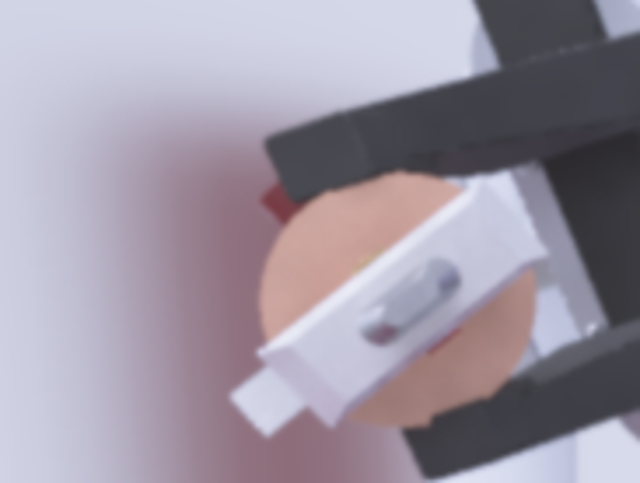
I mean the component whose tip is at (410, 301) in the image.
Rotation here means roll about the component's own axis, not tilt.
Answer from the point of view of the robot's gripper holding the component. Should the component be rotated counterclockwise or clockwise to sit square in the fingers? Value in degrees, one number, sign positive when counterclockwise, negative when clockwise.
+19

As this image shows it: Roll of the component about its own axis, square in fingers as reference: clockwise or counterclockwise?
Counterclockwise
